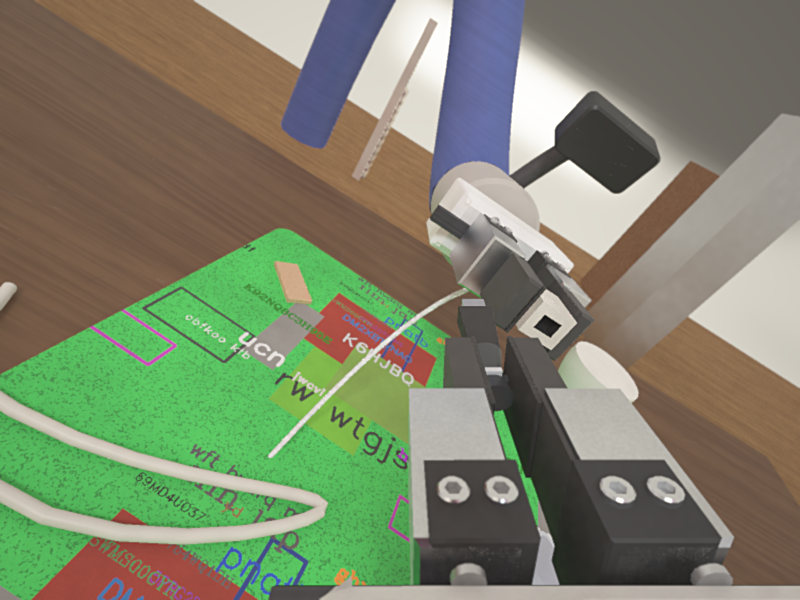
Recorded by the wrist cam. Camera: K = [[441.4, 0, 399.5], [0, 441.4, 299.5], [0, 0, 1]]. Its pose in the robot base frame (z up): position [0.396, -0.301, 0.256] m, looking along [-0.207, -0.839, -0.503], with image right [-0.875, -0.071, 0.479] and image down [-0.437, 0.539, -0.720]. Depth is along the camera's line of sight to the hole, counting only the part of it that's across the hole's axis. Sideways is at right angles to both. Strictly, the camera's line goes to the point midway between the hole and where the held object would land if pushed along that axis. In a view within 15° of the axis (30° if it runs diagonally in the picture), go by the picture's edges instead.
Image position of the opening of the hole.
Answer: (547, 326)

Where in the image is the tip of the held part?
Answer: (472, 305)

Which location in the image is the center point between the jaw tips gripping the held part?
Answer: (487, 369)

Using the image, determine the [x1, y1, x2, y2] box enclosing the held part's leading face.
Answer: [461, 298, 483, 312]

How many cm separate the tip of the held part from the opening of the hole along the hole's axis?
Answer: 0.0 cm

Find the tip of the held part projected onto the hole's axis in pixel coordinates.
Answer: (548, 326)

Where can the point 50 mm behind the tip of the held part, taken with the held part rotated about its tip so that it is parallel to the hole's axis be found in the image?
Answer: (498, 387)

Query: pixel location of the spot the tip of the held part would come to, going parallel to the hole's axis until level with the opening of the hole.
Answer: (471, 305)

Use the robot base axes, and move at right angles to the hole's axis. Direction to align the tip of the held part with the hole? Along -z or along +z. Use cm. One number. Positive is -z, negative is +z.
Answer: -0.6

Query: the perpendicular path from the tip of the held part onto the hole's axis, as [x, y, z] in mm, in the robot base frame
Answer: [-30.5, -0.9, 6.4]

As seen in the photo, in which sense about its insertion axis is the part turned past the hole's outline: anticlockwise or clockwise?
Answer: anticlockwise

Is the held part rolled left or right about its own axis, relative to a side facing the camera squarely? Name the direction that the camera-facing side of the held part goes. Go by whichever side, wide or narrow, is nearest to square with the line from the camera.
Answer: Right

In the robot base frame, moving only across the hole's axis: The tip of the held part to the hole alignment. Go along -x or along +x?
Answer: -x

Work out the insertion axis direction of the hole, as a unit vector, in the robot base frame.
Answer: [0.00, -0.99, -0.14]

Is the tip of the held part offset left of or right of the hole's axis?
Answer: Left

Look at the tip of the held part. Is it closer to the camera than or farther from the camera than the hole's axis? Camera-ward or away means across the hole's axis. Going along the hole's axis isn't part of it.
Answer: Closer

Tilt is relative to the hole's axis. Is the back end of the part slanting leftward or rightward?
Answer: It slants leftward.

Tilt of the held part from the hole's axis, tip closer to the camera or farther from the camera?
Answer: Closer

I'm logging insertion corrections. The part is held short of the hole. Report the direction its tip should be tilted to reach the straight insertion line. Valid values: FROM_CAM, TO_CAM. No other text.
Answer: FROM_CAM
